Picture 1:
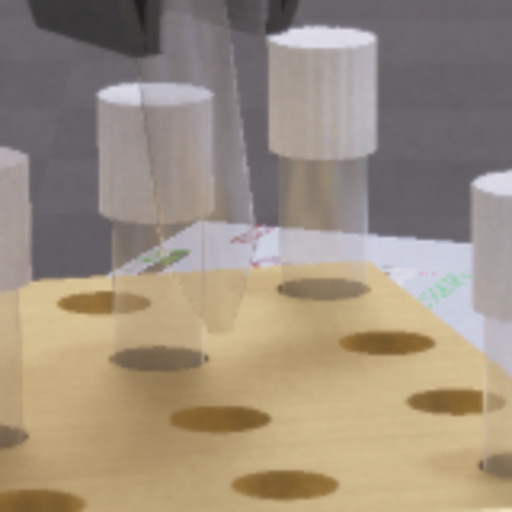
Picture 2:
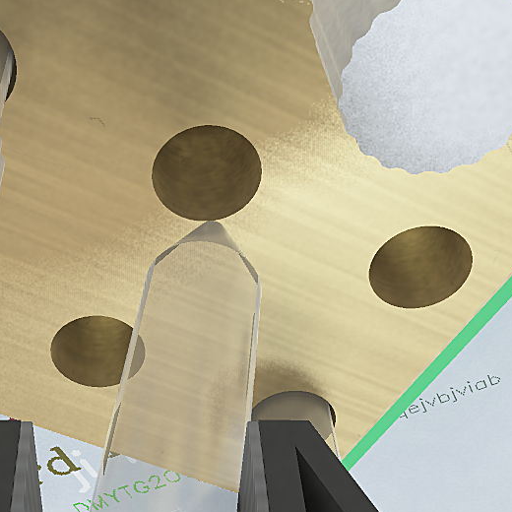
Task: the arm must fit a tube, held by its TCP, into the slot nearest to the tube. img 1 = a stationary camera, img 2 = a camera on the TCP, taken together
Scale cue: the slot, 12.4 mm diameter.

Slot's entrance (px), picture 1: (219,419)
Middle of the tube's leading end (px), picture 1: (220,330)
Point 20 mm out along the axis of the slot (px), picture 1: (217,254)
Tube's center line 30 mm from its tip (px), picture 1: (187,87)
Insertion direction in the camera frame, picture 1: [-0.02, 0.94, 0.35]
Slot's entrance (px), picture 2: (206,175)
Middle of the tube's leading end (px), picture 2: (212,232)
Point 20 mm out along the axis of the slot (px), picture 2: (218,281)
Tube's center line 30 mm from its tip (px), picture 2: (178,439)
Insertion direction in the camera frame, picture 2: [0.00, -0.64, 0.77]
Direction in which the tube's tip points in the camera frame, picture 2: [0.15, -0.63, 0.76]
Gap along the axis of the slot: 10.9 mm
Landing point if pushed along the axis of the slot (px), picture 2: (206,178)
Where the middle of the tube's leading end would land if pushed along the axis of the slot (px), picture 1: (221,419)

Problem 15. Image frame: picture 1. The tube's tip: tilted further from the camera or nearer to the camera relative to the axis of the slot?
Further

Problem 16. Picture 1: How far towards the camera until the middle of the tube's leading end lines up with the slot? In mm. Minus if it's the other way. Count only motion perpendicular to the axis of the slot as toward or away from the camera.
-0.3

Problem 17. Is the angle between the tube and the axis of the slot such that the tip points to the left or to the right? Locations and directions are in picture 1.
Right

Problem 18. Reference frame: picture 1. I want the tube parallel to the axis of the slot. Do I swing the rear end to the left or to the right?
Right

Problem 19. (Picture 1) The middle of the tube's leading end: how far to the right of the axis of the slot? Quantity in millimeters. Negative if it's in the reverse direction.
0.3
